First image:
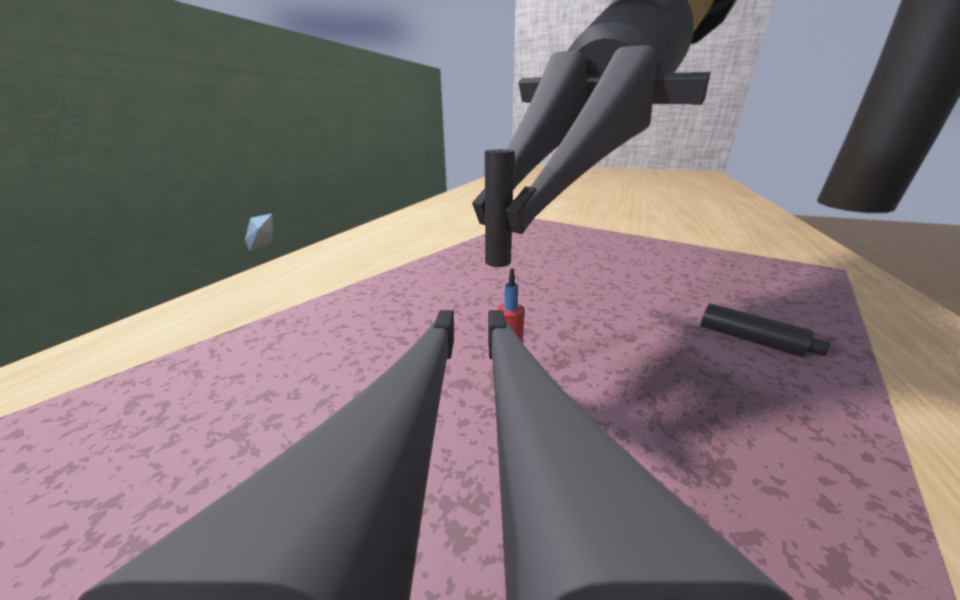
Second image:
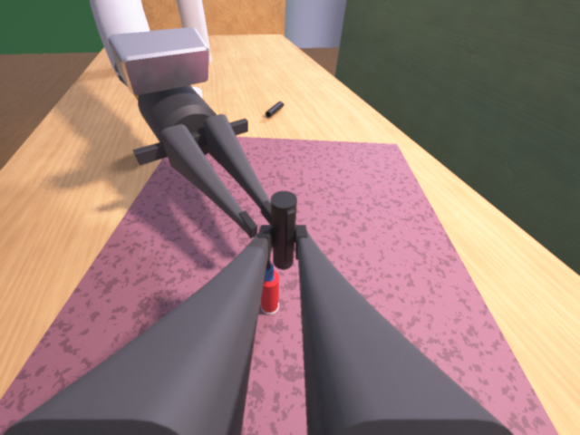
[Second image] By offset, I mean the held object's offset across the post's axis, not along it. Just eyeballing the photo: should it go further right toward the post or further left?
It should go further left.
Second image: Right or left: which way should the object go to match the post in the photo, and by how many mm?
Left, 8 mm
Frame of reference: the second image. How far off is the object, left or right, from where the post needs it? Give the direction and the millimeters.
8 mm right
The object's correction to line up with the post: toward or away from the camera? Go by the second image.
Away
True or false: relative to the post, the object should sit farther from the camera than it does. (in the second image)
True
